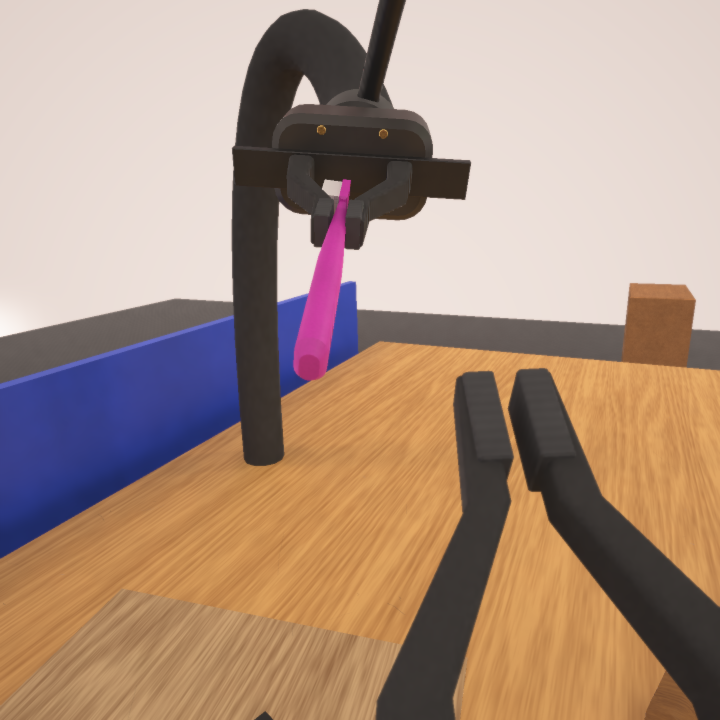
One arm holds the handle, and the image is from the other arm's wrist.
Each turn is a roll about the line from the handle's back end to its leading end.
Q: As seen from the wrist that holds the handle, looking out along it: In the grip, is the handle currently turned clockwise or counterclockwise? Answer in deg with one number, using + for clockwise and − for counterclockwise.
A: -4
